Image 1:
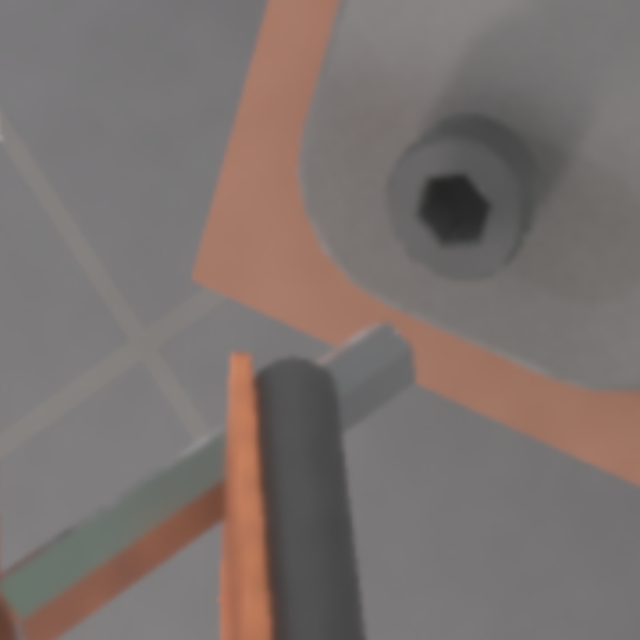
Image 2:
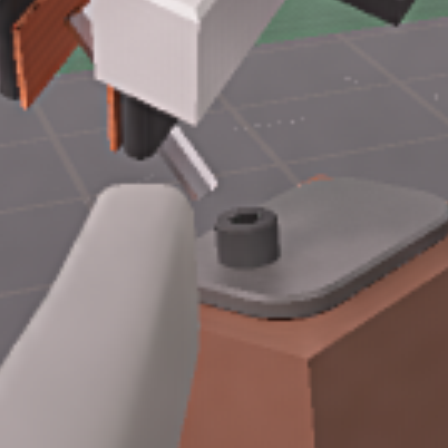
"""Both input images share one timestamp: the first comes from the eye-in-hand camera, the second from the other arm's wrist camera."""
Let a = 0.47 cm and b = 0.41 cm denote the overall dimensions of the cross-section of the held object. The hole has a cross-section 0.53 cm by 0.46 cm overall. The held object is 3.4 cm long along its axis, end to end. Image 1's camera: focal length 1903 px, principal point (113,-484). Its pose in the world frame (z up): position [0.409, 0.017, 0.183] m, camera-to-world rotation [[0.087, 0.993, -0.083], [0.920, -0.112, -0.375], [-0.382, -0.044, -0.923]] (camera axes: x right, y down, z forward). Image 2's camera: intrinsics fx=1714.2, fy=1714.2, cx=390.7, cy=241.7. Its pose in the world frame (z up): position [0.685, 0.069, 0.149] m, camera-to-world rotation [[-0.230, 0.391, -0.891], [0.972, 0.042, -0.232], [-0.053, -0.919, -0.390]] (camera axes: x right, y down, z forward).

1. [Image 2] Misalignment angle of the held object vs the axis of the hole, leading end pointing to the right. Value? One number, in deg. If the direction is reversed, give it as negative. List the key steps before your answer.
Leading end at (206,192)
30 mm back along its center line: (90,32)
If it were straight, that would be at (186,0)
The difference has a component of 99.5 px to the left
At about 6.92 px/mm, that's 99.5 / 6.92 = 14.4 mm
Its back end leans asin(14.4 / 30) = 29° that way, so its leading end points to the right
=> 29

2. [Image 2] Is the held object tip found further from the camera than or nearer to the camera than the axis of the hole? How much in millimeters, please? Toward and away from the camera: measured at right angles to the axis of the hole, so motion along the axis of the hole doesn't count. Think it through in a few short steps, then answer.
Image 2: leading end at (206,192), hole at (245,217)
Image 1: leading end at (393,352), hole at (453,209)
Let g be the gap along the axis, d the offset away from image 2's camera, and s the offset to the right in image 2
s ≈ -5.7 mm
In image 2 it looks 4.3 mm out along the axis: 0.93 g + 0.37 d = 4.3
In image 1 it looks 2.3 mm across the axis (right is positive): -0.87 d + 0.49 s = 2.3
Solving: g = 7.0 mm, d = -5.9 mm
=> 5.9 mm nearer

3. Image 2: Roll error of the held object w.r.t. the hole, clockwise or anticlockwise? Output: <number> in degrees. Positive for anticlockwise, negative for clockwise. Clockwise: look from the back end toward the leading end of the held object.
18
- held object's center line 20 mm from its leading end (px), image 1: (178,501)
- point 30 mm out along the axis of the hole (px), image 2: (228,33)
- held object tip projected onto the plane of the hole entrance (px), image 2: (210,235)
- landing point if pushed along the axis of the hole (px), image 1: (418,316)

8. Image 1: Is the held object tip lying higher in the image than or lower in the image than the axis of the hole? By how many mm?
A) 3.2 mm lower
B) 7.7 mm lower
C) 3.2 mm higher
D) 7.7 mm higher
B

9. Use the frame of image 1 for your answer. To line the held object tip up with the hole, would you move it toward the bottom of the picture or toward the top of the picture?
up
